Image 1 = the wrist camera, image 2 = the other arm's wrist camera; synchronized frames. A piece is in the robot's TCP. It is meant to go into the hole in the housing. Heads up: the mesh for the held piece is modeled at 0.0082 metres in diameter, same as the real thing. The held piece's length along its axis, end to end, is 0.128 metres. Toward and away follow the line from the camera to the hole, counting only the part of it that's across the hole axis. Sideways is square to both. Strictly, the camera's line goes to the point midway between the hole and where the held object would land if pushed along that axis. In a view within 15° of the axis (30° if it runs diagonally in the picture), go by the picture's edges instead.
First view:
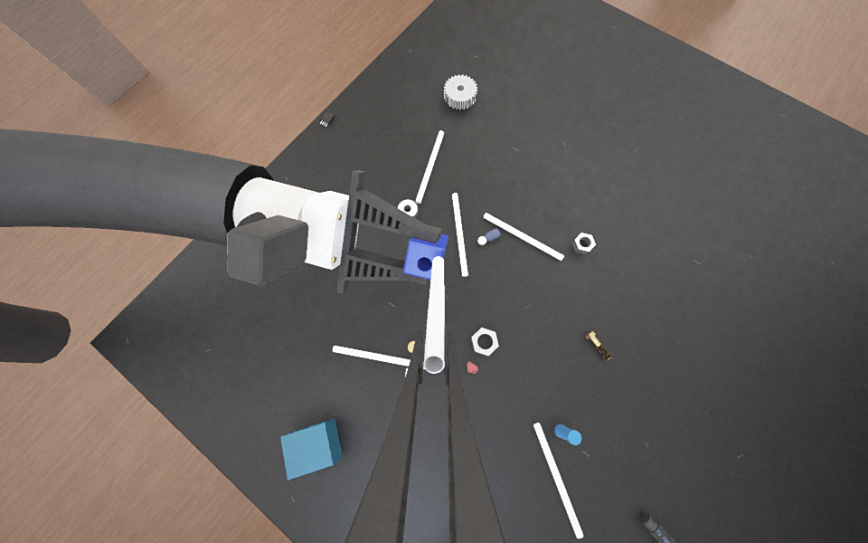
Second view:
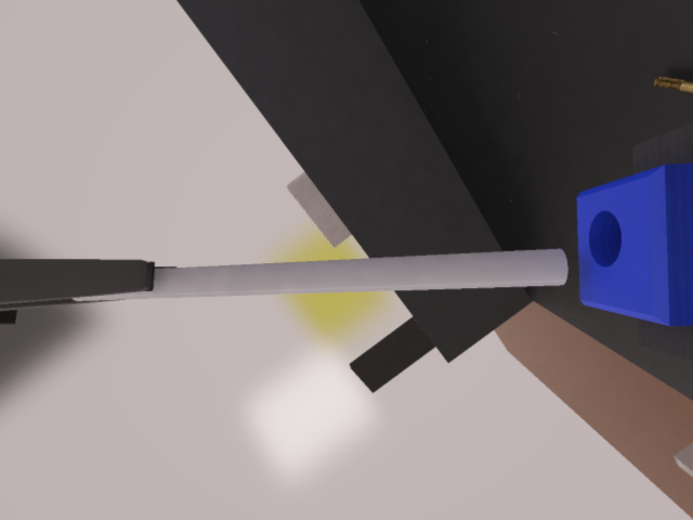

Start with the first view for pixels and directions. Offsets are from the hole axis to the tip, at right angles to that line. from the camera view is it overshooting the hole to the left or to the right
to the right
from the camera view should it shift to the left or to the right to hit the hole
to the left
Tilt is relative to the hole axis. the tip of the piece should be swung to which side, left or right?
right
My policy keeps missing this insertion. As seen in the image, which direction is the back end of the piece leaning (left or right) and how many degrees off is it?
Right, 5 degrees
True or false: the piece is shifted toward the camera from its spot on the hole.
True
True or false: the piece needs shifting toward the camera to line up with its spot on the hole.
False
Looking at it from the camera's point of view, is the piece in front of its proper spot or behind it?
front
